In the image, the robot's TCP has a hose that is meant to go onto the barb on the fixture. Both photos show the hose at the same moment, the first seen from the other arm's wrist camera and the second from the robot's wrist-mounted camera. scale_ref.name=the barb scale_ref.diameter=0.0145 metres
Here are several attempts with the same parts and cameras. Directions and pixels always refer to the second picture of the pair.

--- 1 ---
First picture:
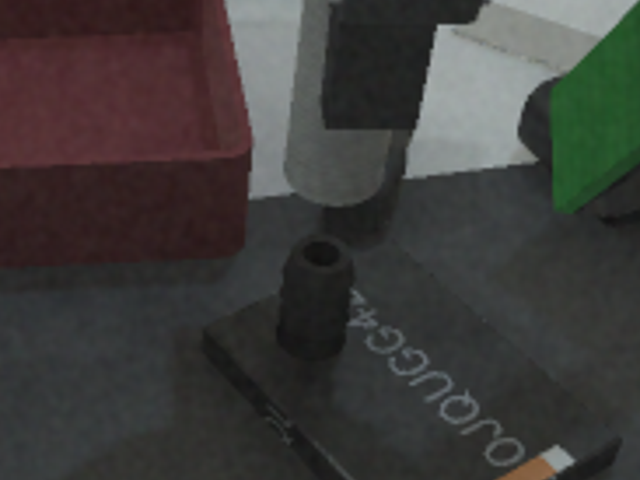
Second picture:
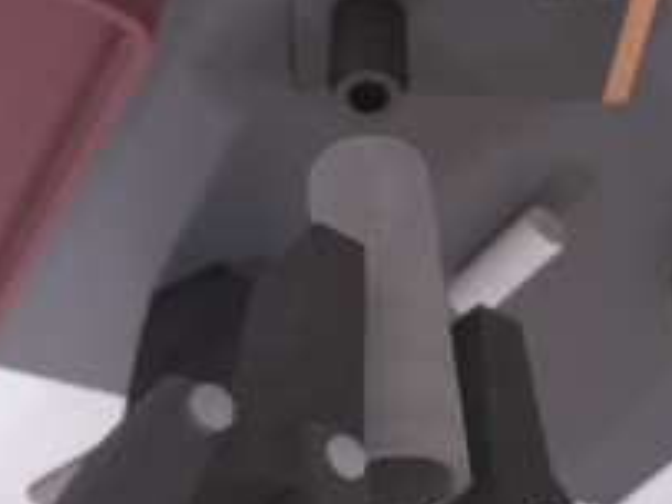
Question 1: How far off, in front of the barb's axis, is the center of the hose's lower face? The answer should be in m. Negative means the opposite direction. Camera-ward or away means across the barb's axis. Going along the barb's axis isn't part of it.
0.0001
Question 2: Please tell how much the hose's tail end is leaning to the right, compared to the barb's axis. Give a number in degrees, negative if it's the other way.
3
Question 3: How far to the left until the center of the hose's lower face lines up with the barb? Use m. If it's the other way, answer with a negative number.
0.0000
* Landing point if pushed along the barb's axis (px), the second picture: (368, 97)

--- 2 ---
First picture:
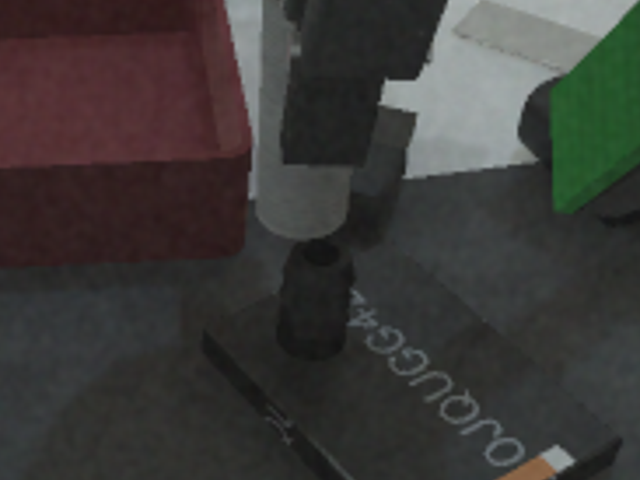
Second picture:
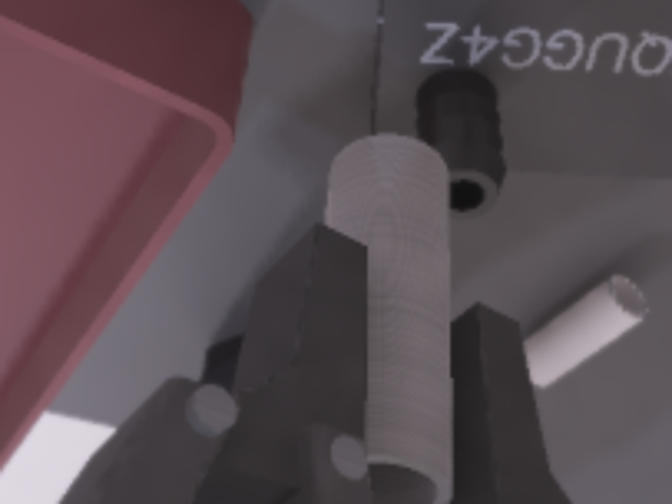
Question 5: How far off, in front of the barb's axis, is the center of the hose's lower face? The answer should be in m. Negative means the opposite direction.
0.0055
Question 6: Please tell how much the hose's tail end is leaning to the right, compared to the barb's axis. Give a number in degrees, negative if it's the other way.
-1
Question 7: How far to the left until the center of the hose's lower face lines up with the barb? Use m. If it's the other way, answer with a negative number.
-0.0113
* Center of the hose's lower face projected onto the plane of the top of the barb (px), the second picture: (389, 173)

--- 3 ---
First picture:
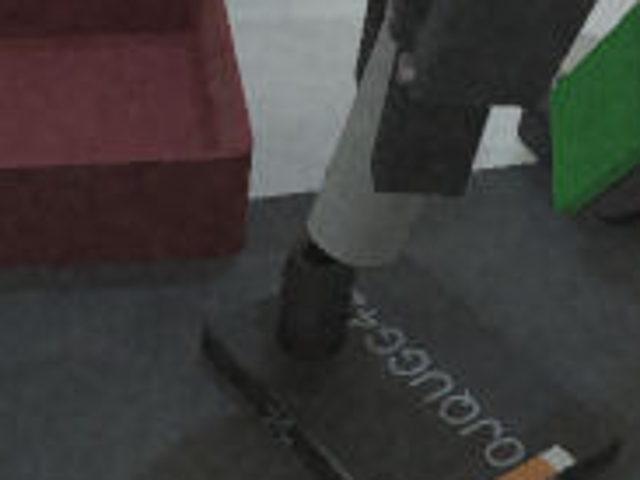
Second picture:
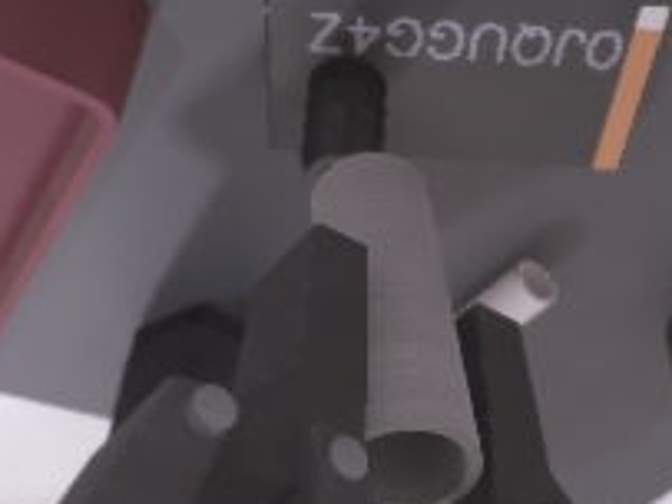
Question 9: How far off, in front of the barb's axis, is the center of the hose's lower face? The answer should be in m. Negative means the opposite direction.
0.0032
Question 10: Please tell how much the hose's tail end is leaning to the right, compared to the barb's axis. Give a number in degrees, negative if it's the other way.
6
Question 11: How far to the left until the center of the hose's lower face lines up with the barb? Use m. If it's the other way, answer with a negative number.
0.0048
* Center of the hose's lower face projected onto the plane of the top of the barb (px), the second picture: (370, 167)
